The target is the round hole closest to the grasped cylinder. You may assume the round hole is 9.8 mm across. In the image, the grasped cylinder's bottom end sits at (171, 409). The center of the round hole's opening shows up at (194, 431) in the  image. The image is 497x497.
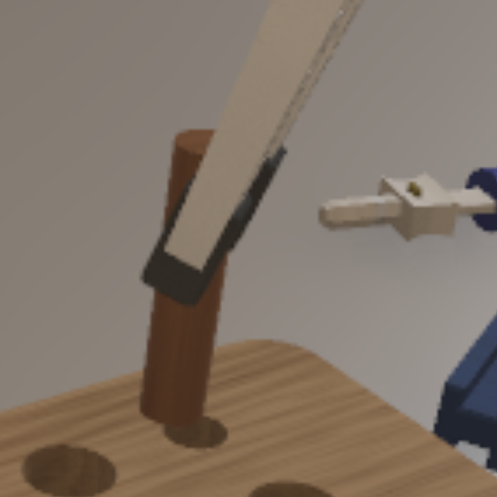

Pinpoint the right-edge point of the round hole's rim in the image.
(227, 435)
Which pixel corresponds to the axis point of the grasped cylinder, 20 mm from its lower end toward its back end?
(188, 286)
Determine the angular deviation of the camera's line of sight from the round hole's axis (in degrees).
58
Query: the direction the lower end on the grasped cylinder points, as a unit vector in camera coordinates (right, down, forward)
[-0.06, 0.83, 0.56]
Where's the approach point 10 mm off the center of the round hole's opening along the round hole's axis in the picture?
(203, 372)
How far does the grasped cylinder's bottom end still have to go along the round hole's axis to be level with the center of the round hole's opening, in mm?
3 mm
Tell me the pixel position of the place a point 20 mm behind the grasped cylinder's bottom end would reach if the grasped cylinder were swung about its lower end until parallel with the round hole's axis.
(187, 289)
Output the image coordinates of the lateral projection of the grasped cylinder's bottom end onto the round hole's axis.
(197, 413)
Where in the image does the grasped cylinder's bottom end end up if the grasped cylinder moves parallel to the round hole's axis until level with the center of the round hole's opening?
(169, 427)
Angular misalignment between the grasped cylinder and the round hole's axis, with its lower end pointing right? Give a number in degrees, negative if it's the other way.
0
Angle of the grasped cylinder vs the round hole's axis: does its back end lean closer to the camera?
no
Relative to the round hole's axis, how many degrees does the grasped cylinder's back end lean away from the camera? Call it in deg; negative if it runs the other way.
2
